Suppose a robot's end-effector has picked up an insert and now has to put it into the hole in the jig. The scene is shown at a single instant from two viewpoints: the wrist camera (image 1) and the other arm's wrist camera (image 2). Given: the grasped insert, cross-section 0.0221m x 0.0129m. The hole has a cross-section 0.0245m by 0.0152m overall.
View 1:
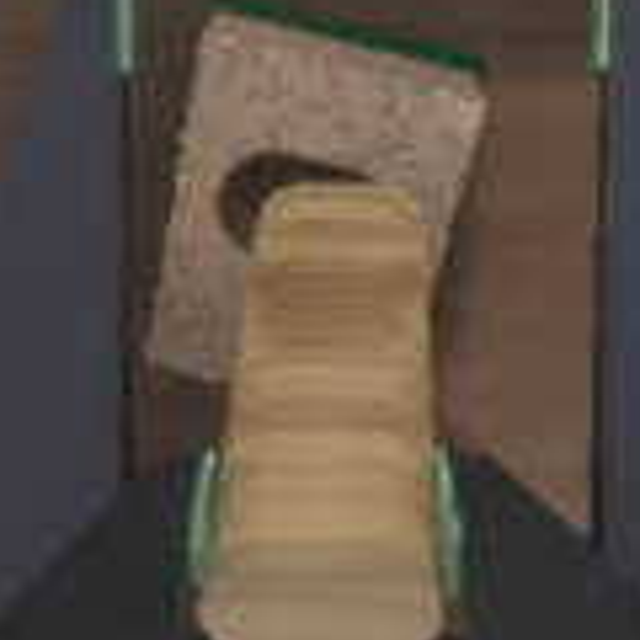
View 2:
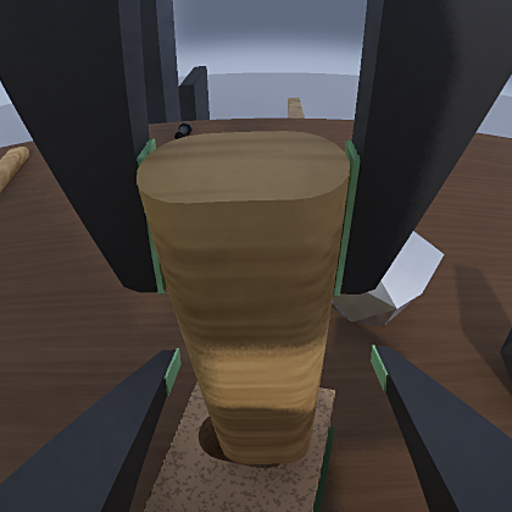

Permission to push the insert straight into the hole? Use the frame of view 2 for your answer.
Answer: Not yet. Tilt the insert's back end 11° to the far side, pivoting on its tip. Roll it 14° clockwise, as seen from its back end. Shift the insert 4.6 mm left and 1.7 mm to the far side. Then guide it straight in.
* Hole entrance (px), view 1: (306, 214)
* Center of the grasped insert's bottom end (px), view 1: (341, 228)
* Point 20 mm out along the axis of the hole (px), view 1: (300, 258)
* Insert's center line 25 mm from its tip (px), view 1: (335, 323)
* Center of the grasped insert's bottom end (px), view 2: (265, 438)
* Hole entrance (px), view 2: (246, 437)
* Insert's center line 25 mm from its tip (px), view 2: (260, 392)
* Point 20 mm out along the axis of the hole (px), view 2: (241, 387)
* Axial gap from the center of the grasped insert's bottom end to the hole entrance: 1.6 mm
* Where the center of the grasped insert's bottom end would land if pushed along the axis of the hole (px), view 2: (265, 442)
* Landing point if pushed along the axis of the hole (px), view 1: (341, 224)
